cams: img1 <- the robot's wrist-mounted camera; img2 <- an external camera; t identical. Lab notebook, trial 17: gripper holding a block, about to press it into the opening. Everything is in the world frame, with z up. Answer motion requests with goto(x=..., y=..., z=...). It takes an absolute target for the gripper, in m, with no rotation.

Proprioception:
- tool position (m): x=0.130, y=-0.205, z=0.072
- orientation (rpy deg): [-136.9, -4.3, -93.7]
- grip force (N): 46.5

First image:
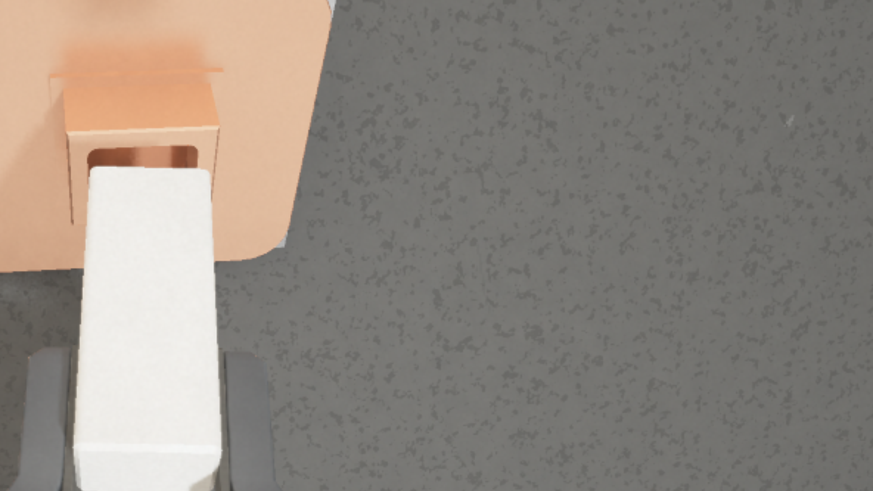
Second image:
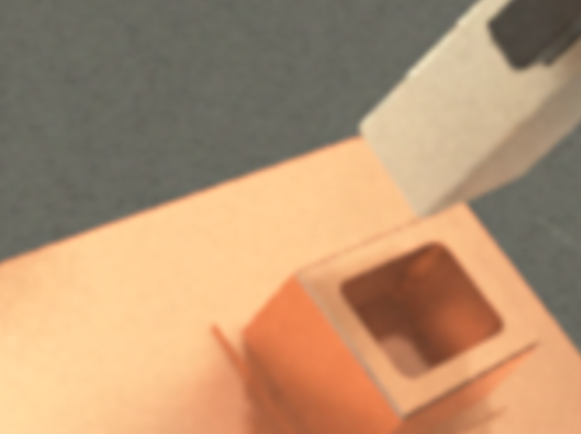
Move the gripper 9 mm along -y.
goto(x=0.130, y=-0.214, z=0.072)
